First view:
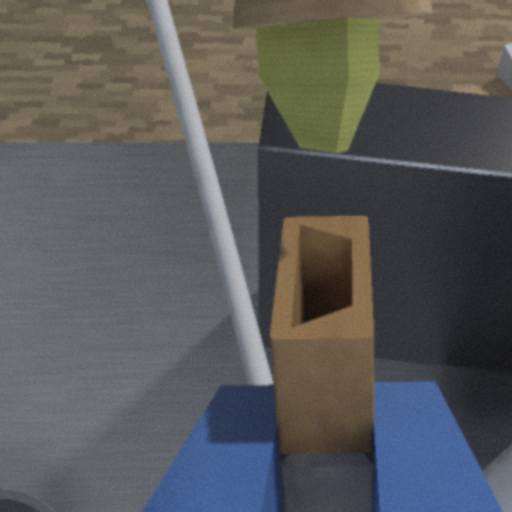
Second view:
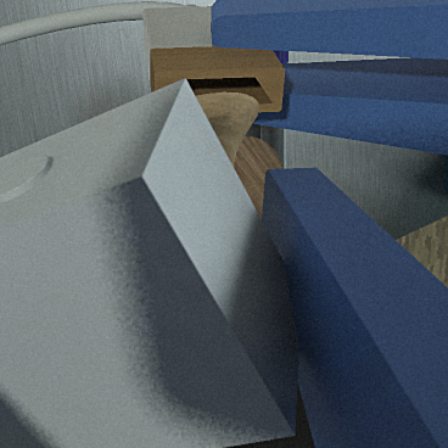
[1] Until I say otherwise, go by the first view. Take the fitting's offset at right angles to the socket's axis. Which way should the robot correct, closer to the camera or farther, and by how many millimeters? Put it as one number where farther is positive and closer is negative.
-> -9.3 mm

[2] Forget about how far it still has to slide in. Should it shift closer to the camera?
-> Yes

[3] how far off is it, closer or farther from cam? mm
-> farther, 9.3 mm

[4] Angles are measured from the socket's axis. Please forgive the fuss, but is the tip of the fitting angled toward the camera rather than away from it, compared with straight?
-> Yes

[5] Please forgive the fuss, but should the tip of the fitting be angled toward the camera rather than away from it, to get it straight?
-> No

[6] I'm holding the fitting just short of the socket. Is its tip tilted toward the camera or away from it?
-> Toward the camera.

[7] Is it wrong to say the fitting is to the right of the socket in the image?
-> No
